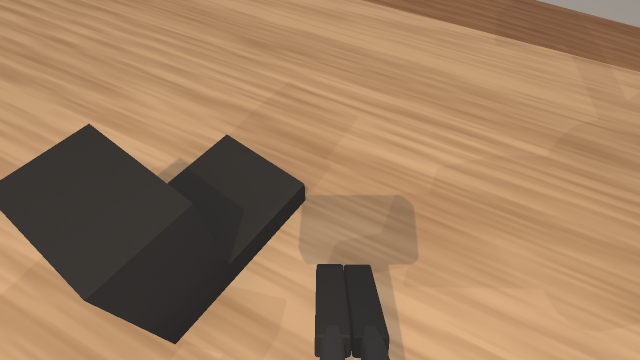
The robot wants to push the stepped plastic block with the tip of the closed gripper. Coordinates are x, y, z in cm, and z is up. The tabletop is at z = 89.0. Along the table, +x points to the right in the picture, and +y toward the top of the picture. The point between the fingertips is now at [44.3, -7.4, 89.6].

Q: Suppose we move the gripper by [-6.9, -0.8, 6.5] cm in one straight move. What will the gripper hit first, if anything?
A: The stepped plastic block
